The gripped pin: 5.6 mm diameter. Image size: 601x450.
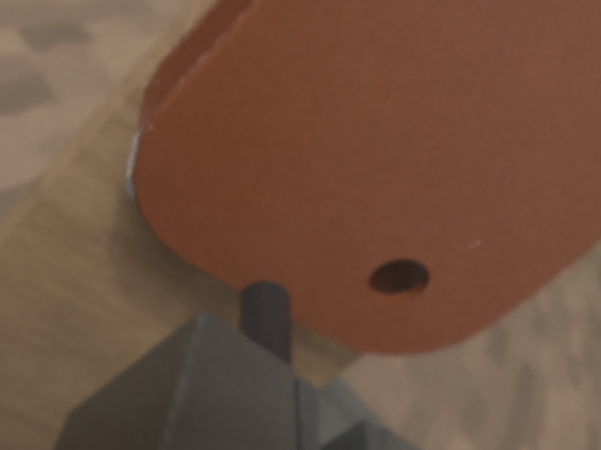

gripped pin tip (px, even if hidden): (264, 296)
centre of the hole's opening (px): (398, 281)
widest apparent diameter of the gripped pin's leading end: 40 px
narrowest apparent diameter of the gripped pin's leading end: 30 px
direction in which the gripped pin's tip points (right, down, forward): [0.02, -0.46, 0.89]
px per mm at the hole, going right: 8.3
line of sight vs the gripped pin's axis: 41 degrees
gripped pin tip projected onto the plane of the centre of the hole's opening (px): (261, 250)
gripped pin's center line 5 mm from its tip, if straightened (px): (267, 331)
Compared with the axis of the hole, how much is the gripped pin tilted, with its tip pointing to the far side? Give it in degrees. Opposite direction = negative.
+6
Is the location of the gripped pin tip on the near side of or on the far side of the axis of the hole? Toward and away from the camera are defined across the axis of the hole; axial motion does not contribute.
near side
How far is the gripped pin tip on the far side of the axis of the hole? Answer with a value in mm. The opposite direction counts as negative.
-8.9
